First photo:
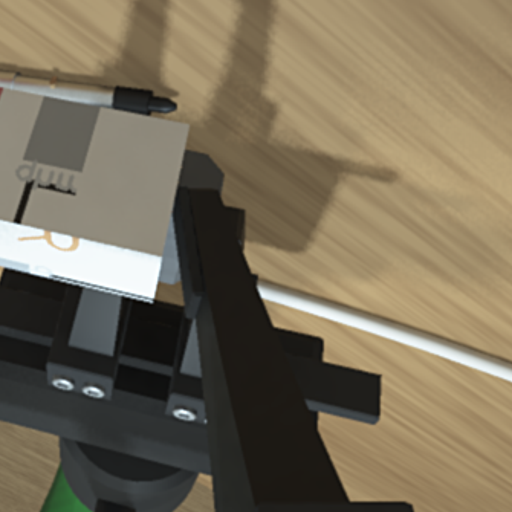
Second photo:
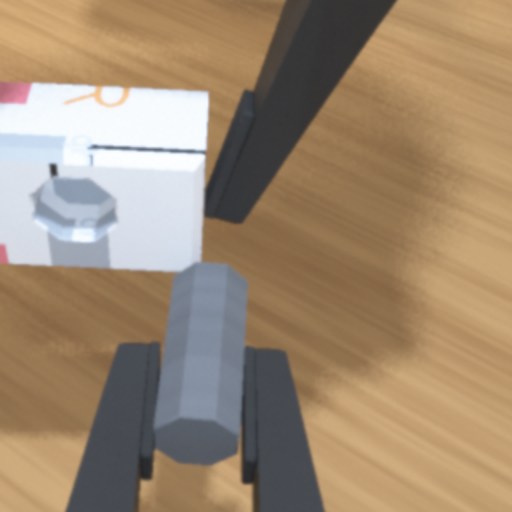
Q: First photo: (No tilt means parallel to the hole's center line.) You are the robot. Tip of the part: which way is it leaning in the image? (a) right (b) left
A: a
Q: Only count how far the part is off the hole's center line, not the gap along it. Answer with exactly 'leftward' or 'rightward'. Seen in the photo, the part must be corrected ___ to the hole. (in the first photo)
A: leftward
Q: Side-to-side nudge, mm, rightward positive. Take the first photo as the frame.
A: -24.1 mm
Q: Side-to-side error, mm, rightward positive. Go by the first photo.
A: 24.1 mm
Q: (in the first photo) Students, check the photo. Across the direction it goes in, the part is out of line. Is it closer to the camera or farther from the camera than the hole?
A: Farther
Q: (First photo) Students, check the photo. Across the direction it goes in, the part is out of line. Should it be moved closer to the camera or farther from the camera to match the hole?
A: Closer
